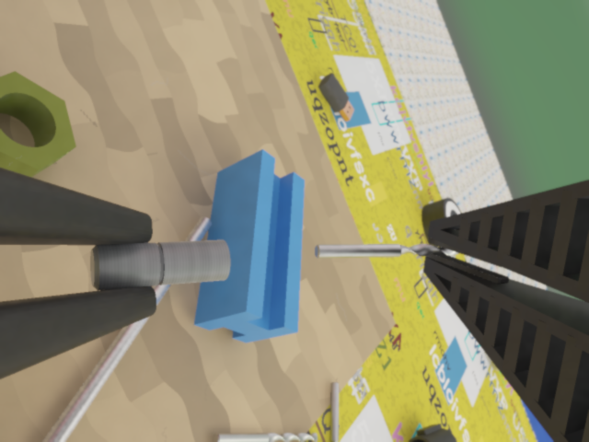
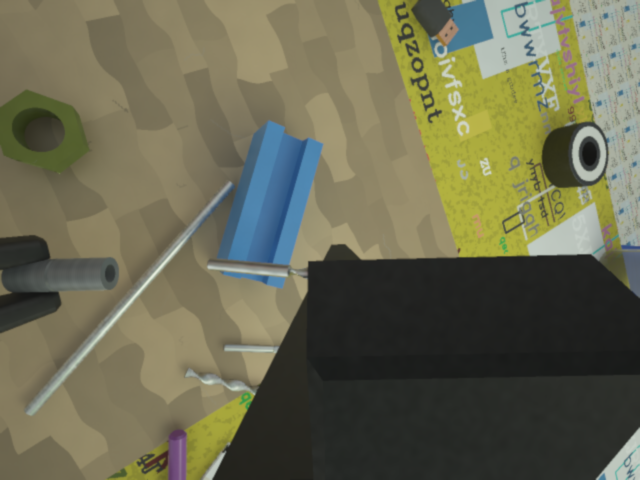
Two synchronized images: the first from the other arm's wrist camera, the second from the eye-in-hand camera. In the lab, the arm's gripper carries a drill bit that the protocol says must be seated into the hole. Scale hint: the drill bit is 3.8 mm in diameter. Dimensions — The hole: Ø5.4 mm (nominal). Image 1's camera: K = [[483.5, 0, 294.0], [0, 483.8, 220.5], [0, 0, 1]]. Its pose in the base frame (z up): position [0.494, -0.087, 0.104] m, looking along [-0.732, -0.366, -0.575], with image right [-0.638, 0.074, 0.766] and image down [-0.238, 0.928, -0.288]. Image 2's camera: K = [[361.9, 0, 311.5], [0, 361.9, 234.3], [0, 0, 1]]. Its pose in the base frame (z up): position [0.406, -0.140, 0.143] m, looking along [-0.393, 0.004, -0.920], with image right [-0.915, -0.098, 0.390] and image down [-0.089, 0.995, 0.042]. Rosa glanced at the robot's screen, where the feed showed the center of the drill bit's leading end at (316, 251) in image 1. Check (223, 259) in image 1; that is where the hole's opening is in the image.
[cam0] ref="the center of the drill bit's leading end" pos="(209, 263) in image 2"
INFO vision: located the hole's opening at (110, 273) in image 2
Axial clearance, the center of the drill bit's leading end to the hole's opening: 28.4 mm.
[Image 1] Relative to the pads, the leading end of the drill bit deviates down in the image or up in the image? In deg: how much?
down, 1°
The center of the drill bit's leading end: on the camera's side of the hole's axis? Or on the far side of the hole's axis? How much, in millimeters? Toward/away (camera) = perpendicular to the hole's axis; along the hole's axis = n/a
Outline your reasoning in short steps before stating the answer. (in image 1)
Image 1: leading end at (316, 251), hole at (223, 259)
Image 2: leading end at (209, 263), hole at (110, 273)
Let g be the gap along the axis, d the offset away from image 1's camera, and s the offset downward in image 1
s ≈ -0.8 mm
In image 1 it looks 25.4 mm out along the axis: 0.94 g - 0.34 d = 25.4
In image 2 it looks 26.2 mm out along the axis: 0.87 g + 0.46 d + 0.18 s = 26.2
Solving: g = 28.3 mm, d = 3.7 mm
Final answer: far side, 3.7 mm
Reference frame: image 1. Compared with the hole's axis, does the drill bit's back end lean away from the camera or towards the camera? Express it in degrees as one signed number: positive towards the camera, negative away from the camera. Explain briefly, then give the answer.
Leading end at (316, 251)
30 mm back along its center line: (413, 250)
If it were straight, that would be at (400, 246)
The difference has a component of 14.2 px towards the camera
At about 2.28 px/mm, that's 14.2 / 2.28 = 6.2 mm
Its back end leans asin(6.2 / 30) = 12° that way, so its leading end points away from the camera
Final answer: 12
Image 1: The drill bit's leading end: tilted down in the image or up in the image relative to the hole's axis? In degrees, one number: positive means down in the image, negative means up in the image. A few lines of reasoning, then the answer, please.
Leading end at (316, 251)
30 mm back along its center line: (413, 250)
If it were straight, that would be at (400, 246)
The difference has a component of 4.3 px down in the image
At about 3.36 px/mm, that's 4.3 / 3.36 = 1.3 mm
Its back end leans asin(1.3 / 30) = 2° that way, so its leading end points up in the image
Final answer: -2
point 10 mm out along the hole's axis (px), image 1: (261, 257)
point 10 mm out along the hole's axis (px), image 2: (143, 272)
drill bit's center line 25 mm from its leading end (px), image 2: (289, 271)
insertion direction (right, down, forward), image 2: [-1.00, 0.03, 0.01]
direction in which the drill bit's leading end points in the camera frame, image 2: [-0.98, -0.07, 0.20]
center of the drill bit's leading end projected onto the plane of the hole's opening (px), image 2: (116, 266)
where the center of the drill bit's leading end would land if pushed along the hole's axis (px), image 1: (217, 256)
